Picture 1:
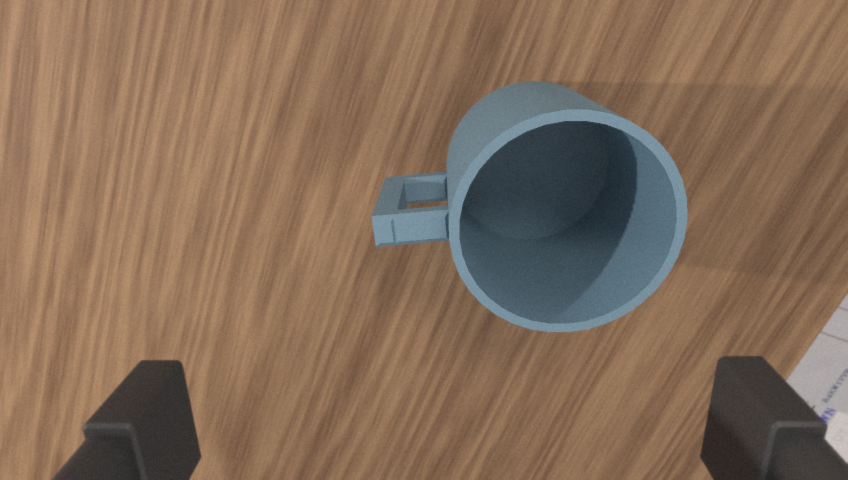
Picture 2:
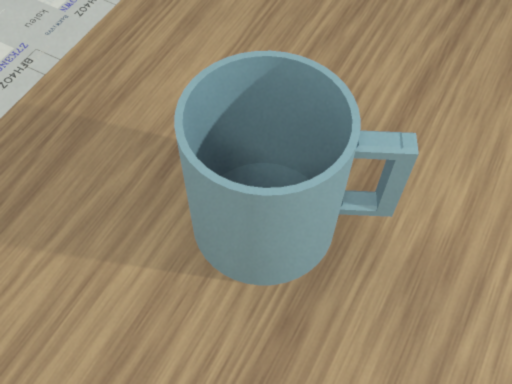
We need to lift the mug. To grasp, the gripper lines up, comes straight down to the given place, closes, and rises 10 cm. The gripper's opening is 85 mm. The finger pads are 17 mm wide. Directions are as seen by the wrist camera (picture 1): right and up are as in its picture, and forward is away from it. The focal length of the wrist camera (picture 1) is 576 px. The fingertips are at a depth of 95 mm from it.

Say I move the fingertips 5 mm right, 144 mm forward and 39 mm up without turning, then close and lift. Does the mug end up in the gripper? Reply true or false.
true

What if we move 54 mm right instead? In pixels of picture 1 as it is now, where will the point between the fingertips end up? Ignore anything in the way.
(772, 409)

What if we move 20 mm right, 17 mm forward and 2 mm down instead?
(544, 393)

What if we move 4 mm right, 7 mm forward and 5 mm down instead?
(468, 426)

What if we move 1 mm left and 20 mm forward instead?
(438, 379)

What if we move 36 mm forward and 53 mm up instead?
(441, 131)

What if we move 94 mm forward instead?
(435, 325)
